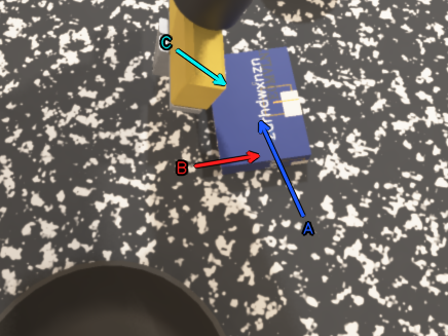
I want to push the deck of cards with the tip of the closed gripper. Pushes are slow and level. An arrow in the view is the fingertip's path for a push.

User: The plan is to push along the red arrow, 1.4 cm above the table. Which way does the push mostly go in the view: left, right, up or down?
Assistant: right

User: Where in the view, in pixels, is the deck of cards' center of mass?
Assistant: (255, 108)

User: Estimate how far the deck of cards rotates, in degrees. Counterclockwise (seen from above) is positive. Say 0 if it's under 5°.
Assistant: 31
